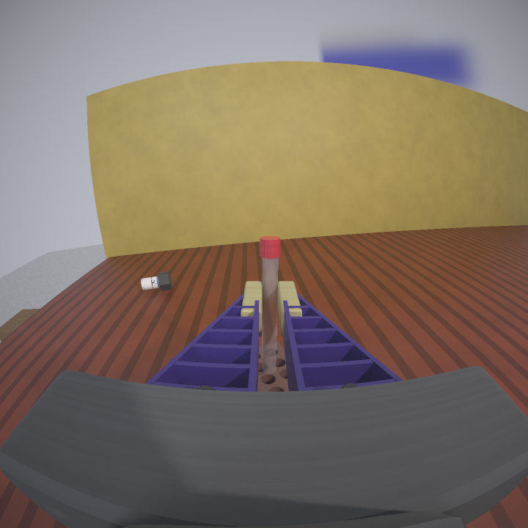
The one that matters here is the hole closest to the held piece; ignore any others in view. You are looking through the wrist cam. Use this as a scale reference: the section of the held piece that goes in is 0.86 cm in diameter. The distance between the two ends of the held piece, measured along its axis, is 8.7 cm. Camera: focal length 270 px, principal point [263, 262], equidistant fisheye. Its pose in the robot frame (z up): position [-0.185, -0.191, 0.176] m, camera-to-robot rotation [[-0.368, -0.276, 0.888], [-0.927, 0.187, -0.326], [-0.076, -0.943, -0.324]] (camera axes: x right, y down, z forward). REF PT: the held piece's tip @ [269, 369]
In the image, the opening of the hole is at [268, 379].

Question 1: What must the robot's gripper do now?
It's lined up and straight, so guide it straight in.

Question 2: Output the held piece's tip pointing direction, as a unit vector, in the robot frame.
[0.00, 0.08, -1.00]

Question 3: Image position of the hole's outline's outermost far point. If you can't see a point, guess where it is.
[268, 374]

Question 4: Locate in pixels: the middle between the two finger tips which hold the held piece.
[269, 292]

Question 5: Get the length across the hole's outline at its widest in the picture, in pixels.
15 px

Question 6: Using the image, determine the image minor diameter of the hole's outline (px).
10 px

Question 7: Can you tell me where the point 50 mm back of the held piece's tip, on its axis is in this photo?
[269, 301]

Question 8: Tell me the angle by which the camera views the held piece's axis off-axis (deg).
50°

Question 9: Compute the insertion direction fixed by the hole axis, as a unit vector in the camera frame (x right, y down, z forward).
[0.01, 0.95, 0.30]

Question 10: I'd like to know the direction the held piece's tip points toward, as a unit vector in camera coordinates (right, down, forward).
[0.00, 0.95, 0.30]

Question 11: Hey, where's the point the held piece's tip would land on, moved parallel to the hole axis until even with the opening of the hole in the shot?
[268, 379]
